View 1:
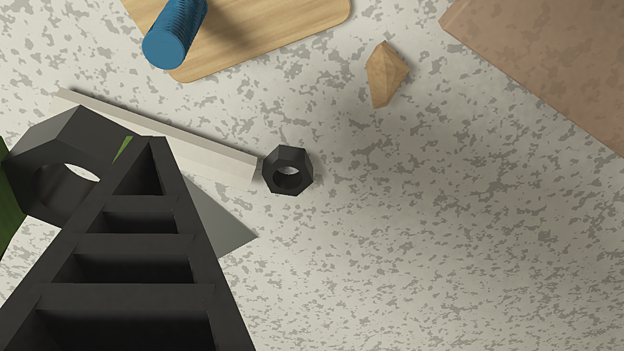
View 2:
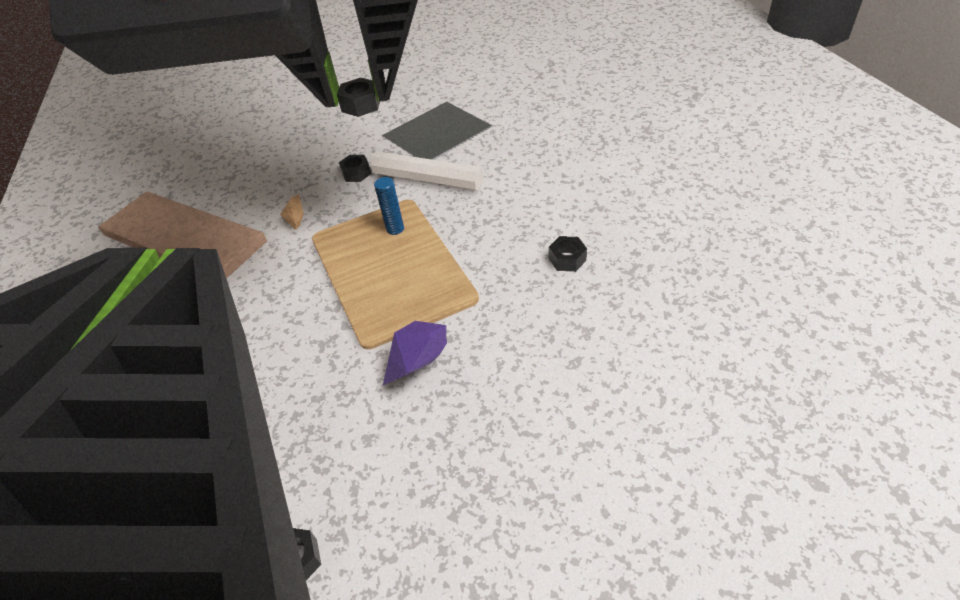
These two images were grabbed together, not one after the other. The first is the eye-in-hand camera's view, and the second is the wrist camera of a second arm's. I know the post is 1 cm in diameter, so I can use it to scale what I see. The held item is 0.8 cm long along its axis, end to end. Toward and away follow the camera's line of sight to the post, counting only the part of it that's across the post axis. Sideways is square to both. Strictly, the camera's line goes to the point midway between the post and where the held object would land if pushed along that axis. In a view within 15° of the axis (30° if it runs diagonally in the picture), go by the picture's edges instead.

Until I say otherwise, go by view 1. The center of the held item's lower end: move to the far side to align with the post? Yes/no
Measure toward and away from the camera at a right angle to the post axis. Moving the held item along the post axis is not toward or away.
yes
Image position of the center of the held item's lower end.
x=94, y=155
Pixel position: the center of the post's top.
x=163, y=51
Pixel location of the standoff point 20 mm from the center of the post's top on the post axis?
x=137, y=95
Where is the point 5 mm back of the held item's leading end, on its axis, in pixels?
x=81, y=176
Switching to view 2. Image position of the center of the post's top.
x=383, y=182
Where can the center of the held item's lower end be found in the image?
x=361, y=106
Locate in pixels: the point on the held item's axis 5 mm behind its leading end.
x=358, y=95
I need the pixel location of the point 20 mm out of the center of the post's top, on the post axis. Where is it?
x=374, y=147
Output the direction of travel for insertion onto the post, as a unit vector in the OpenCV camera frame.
[0.09, 0.67, 0.74]
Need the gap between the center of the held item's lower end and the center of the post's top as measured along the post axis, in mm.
42.7 mm
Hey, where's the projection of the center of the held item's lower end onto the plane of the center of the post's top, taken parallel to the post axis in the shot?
x=382, y=186
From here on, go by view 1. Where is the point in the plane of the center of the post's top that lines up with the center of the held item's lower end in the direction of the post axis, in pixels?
x=163, y=39
